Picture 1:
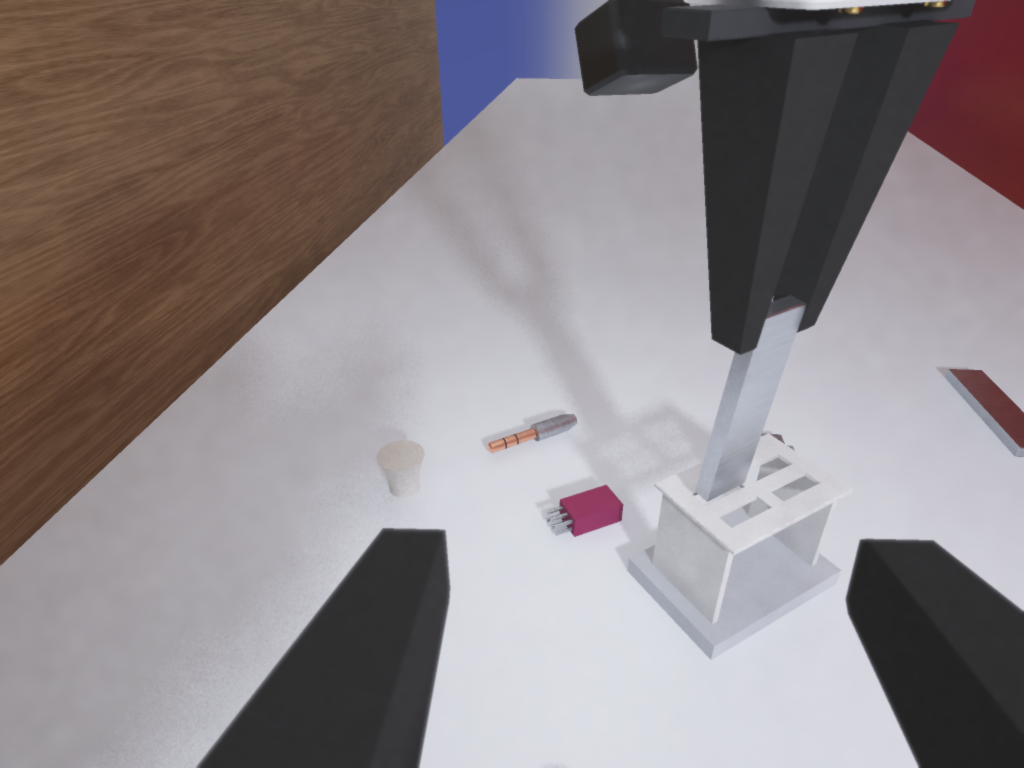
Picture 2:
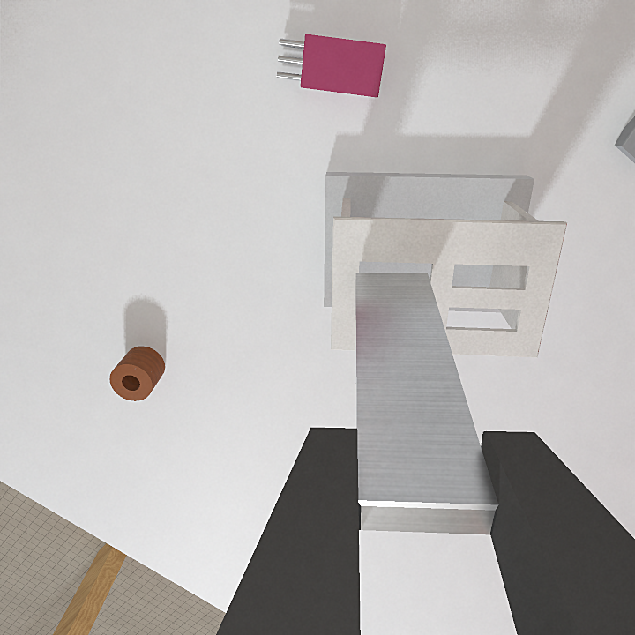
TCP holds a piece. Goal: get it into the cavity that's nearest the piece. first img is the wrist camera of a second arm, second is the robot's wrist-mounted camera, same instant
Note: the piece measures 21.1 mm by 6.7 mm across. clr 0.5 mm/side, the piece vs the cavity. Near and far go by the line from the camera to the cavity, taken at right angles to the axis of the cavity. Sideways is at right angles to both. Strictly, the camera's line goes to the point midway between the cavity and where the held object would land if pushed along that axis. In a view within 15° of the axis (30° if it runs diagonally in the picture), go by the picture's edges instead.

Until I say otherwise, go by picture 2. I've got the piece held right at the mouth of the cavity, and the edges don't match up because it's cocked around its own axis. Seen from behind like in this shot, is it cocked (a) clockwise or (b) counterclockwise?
b
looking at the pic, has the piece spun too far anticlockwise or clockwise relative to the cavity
anticlockwise
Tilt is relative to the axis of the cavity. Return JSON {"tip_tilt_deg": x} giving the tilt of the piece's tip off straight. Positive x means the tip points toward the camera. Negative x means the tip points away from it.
{"tip_tilt_deg": 5}
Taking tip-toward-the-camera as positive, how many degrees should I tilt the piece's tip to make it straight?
-5 degrees
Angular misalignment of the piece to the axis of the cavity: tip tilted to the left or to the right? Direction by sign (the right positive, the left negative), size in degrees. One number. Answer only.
+1
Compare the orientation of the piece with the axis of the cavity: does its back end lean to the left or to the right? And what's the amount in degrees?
Left, 1°
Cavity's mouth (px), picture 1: (718, 490)
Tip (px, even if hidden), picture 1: (719, 488)
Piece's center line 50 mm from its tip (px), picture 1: (750, 389)
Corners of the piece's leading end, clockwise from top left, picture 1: (696, 492), (731, 474), (742, 483), (706, 501)
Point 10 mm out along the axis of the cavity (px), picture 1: (722, 471)
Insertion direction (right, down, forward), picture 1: [0.01, 0.84, 0.54]
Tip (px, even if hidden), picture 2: (390, 282)
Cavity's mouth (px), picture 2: (395, 274)
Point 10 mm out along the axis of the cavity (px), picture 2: (397, 286)
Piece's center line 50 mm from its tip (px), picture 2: (405, 384)
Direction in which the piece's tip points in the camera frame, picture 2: [0.06, -0.50, 0.87]
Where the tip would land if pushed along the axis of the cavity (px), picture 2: (390, 278)
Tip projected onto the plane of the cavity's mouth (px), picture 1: (718, 493)
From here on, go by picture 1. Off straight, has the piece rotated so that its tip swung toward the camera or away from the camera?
Away from the camera
